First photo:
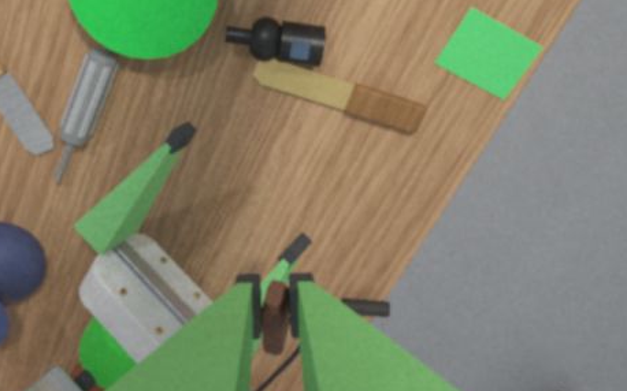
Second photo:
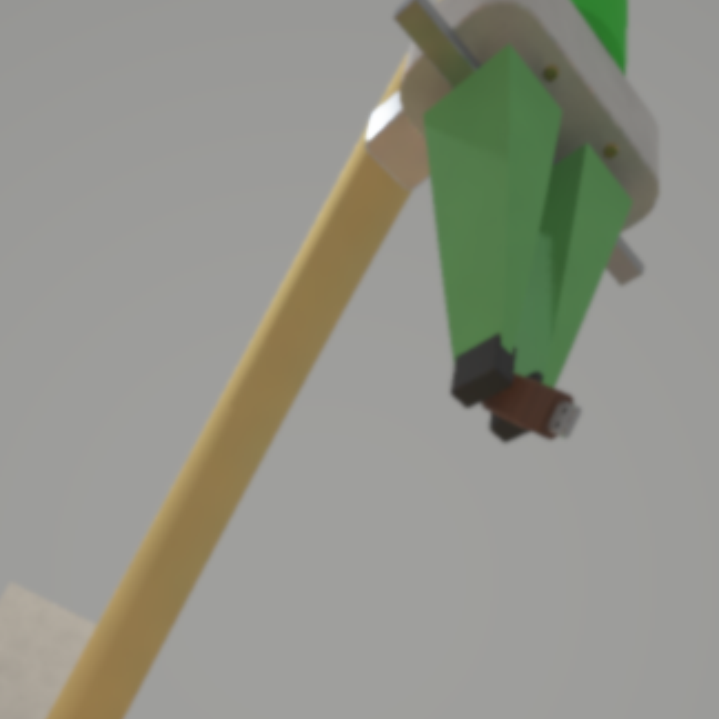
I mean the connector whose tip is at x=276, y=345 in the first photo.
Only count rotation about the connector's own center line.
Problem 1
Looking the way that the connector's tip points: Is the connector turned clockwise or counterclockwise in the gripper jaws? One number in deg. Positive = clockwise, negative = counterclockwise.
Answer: 16

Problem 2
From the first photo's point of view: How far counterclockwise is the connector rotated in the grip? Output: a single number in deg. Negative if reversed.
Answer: -16
